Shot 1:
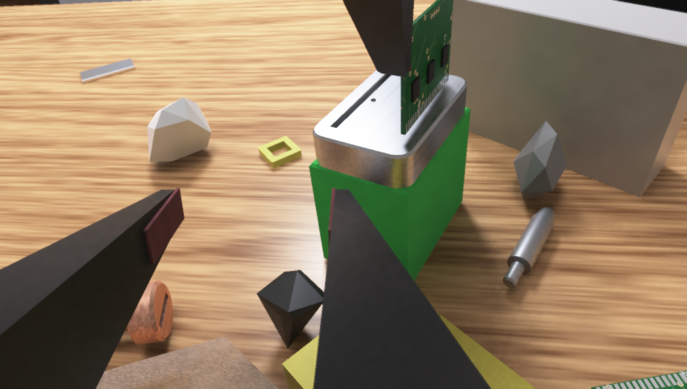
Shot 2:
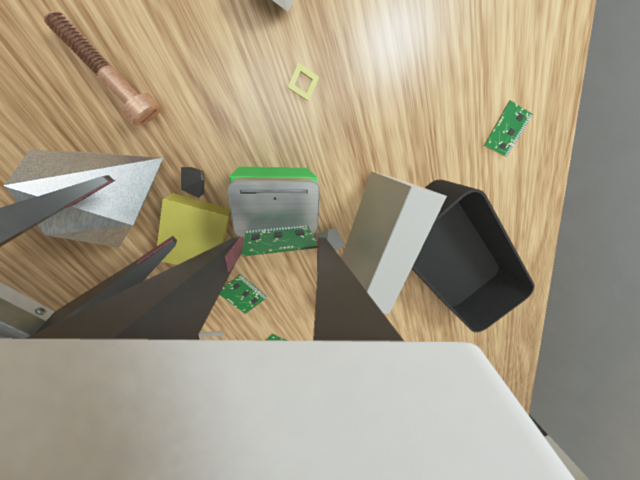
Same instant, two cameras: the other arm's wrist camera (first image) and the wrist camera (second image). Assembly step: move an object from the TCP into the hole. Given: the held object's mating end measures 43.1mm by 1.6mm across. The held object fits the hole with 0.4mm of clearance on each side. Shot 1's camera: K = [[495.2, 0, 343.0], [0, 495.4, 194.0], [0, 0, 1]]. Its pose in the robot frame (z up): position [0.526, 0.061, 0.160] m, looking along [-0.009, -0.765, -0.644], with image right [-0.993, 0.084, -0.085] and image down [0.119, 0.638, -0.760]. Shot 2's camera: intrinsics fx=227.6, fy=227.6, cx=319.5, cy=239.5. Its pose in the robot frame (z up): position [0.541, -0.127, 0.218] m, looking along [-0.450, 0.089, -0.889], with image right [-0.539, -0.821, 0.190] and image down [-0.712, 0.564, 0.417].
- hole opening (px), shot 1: [363, 98]
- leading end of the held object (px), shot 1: [426, 105]
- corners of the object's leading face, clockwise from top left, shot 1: [444, 80], [448, 80], [405, 135], [401, 134]
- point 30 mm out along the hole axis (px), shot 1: [358, 20]
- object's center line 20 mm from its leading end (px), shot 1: [428, 51]
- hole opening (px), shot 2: [274, 192]
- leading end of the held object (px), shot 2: [277, 228]
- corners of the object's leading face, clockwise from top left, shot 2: [245, 230], [307, 225], [307, 227], [246, 232]
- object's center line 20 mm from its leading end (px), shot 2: [279, 240]
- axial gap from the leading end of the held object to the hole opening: 2 mm
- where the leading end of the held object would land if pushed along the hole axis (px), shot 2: [277, 227]
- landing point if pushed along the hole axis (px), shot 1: [426, 110]
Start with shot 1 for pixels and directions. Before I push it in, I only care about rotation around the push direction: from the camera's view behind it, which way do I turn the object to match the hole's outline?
Clockwise
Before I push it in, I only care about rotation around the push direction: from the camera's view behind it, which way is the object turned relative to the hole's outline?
Counterclockwise
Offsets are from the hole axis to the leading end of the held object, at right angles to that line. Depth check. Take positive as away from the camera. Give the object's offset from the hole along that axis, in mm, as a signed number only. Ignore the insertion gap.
-11
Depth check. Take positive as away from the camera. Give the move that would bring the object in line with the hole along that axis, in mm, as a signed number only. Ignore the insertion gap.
+11
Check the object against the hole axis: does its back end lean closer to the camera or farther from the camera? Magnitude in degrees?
2° farther
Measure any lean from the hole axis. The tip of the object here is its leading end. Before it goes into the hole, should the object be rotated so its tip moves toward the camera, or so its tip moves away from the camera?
It should be rotated so its tip moves away from the camera.
